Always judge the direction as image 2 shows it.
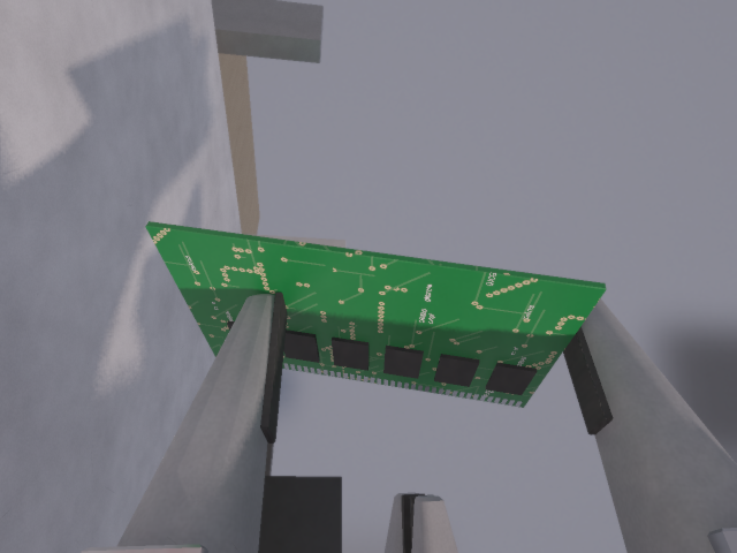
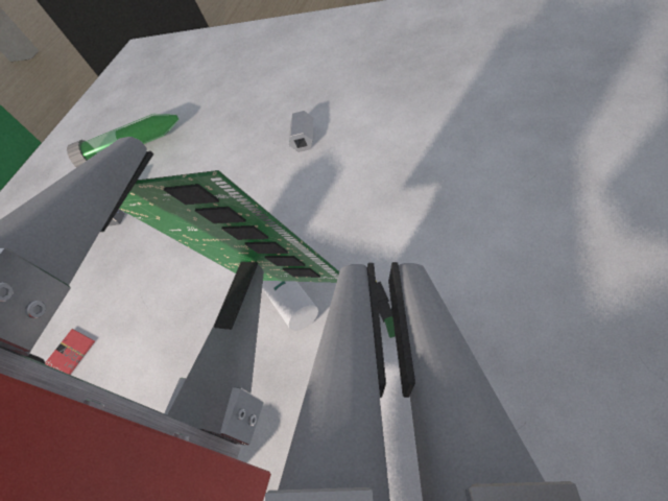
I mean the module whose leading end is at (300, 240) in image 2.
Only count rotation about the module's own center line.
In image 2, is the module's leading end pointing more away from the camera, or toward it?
toward
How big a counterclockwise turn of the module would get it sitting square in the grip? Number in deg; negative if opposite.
-11
